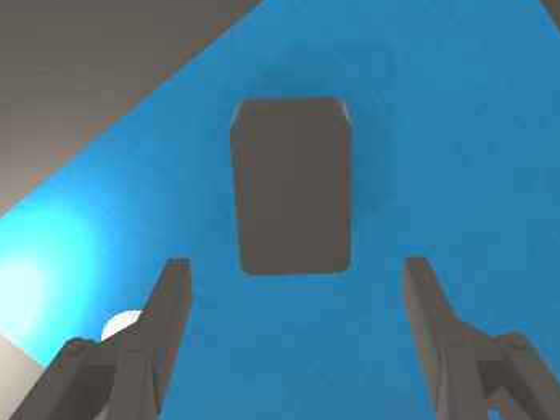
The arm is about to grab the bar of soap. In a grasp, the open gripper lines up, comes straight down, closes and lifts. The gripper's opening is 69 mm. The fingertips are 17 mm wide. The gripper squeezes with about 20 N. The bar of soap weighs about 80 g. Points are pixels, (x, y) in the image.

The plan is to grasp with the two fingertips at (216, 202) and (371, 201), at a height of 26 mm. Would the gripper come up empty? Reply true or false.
true
